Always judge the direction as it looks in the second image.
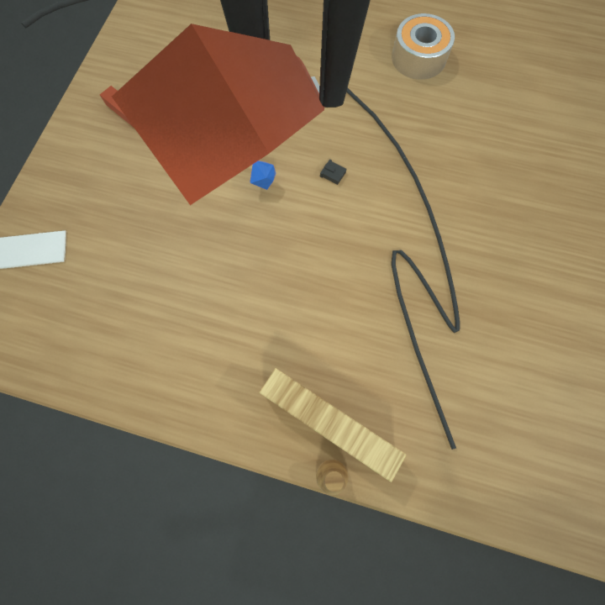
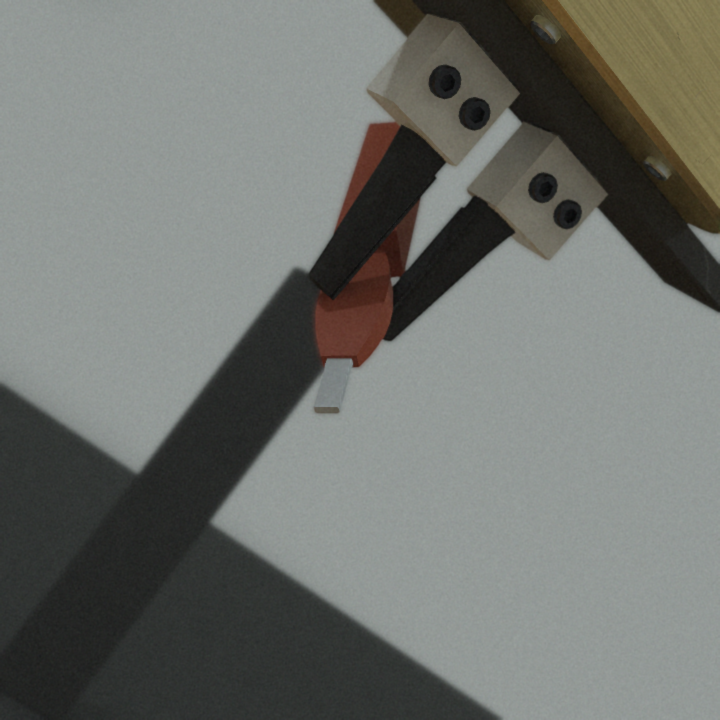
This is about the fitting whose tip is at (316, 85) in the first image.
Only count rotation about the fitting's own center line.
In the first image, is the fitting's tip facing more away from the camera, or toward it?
Away

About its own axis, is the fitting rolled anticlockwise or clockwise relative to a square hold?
Clockwise
